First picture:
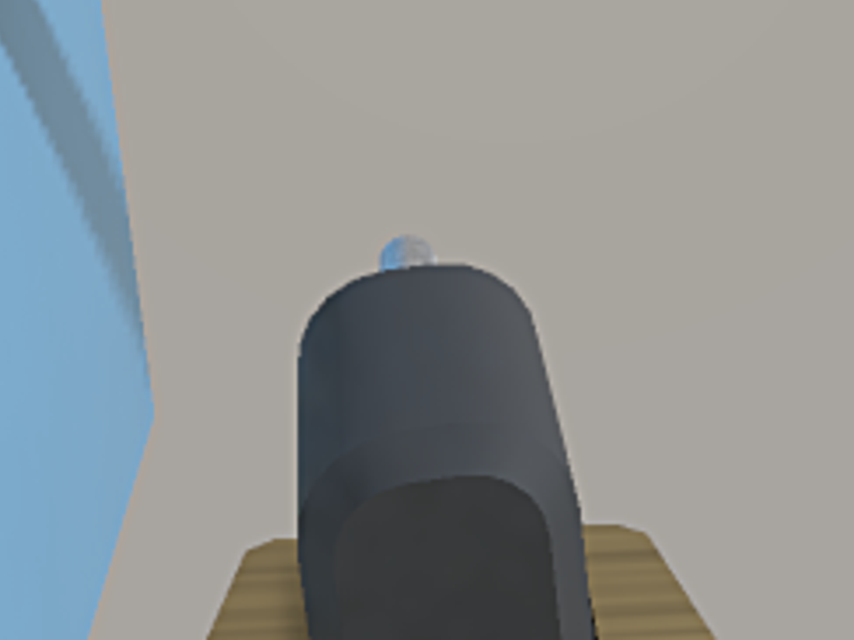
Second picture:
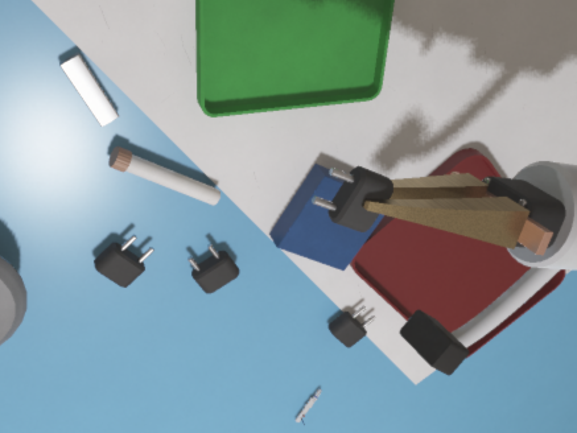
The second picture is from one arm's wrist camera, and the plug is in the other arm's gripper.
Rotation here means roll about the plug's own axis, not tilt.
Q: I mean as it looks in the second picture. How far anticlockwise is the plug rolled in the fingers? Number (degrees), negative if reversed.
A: -7
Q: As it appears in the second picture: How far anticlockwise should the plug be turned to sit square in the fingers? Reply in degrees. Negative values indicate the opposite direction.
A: 7
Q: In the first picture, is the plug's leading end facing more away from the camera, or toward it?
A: Away
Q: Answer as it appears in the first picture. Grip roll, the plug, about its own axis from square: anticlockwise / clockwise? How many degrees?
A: 7° anticlockwise
